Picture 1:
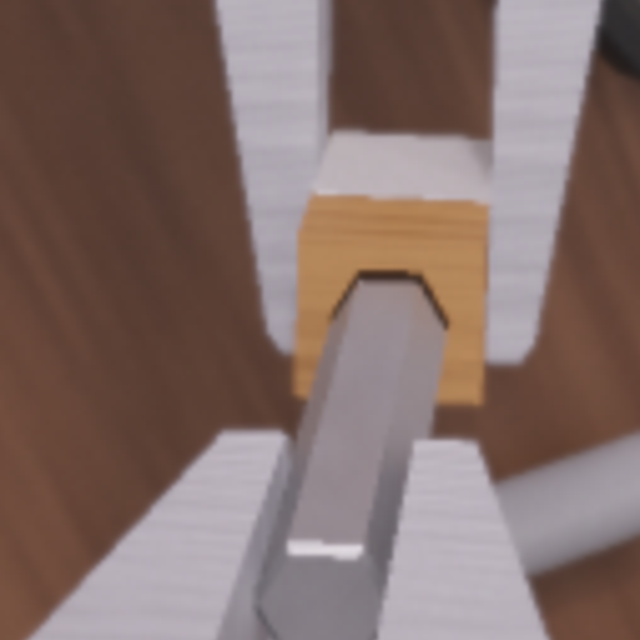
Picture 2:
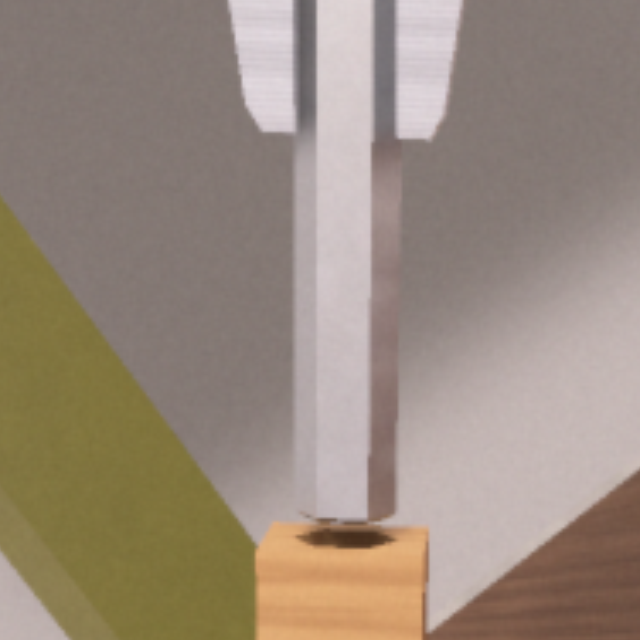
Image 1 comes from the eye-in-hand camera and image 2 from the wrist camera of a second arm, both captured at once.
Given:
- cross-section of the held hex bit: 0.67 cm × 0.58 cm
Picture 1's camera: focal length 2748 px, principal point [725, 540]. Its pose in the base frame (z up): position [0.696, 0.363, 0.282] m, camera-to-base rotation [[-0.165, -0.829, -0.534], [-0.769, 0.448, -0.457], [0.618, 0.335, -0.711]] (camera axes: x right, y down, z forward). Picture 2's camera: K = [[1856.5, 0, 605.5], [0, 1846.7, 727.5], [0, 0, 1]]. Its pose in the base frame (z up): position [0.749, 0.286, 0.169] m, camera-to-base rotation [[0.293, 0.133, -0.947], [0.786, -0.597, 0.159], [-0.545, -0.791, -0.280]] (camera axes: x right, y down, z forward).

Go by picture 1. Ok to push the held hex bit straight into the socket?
Yes. It's lined up and straight, so slide it straight in.
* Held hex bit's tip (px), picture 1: [388, 328]
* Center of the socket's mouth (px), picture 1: [389, 321]
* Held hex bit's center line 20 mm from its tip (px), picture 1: [359, 452]
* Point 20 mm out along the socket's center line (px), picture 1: [362, 443]
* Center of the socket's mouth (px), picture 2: [345, 538]
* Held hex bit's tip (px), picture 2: [345, 516]
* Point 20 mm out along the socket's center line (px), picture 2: [347, 228]
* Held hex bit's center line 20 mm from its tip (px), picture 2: [347, 204]
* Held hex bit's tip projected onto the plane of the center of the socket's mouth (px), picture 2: [345, 538]
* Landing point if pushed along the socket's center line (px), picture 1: [390, 320]
